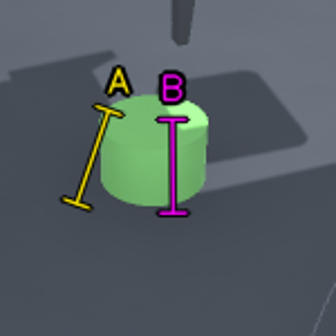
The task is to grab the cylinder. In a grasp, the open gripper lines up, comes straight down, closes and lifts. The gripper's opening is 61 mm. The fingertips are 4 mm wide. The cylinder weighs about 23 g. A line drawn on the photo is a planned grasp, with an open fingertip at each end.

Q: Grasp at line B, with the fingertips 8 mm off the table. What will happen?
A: It's held firmly, and lifts cleanly.
